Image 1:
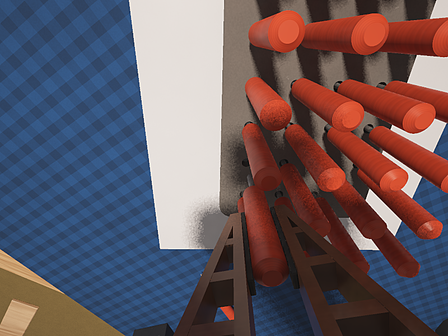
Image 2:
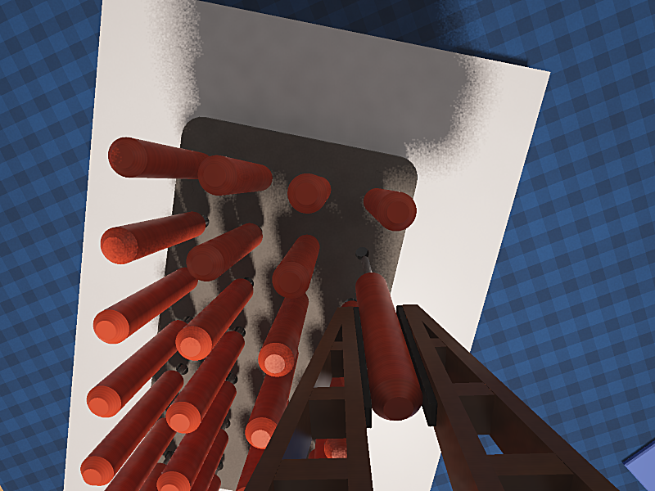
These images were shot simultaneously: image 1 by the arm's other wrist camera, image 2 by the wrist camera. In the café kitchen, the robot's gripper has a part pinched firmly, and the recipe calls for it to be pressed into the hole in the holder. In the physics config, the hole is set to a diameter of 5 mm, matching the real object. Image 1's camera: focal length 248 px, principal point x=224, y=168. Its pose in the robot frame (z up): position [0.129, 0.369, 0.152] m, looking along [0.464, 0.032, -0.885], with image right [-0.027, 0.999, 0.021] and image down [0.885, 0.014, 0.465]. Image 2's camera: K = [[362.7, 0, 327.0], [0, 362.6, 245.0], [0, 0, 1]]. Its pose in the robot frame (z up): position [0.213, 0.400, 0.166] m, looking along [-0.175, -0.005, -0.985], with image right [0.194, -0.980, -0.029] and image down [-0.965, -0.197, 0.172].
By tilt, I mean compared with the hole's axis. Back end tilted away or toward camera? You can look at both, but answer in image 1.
toward
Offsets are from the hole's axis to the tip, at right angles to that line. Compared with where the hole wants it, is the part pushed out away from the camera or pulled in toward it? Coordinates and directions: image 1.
Pushed out
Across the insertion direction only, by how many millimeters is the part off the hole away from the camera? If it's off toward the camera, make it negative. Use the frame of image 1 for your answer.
+1.3 mm
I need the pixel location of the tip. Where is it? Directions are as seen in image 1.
x=249, y=174
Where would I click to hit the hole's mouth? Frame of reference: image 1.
x=246, y=162
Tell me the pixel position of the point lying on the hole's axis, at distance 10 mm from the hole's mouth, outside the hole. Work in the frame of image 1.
x=248, y=171
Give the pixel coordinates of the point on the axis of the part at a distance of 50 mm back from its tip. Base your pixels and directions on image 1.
x=261, y=230
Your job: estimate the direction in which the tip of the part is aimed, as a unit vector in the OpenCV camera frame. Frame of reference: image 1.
[0.02, -0.32, 0.95]
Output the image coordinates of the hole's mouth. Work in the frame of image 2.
x=362, y=253
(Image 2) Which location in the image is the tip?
x=364, y=256
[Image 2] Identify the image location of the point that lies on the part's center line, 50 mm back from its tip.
x=382, y=338
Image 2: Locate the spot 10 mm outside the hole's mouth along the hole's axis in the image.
x=364, y=259
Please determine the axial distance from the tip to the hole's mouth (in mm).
10.8 mm
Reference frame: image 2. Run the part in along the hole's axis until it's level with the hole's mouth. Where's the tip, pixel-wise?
x=362, y=250
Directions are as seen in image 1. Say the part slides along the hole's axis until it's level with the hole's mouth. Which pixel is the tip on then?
x=246, y=164
